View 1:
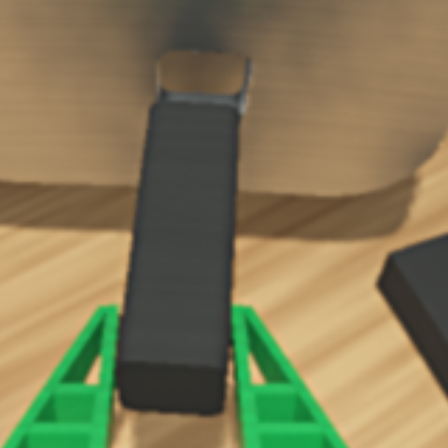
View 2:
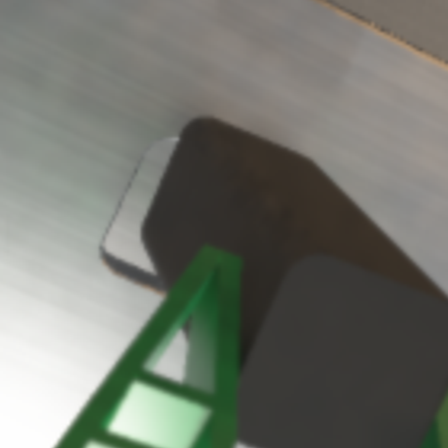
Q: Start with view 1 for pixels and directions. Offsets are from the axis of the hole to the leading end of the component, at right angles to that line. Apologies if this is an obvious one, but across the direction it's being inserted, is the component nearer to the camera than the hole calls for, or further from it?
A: further
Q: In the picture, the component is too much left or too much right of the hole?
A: Too much left
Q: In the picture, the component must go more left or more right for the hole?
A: More right
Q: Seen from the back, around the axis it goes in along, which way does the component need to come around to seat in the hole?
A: Clockwise
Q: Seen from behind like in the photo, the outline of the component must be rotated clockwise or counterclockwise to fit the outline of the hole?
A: clockwise
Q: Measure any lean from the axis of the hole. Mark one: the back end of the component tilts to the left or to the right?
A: left
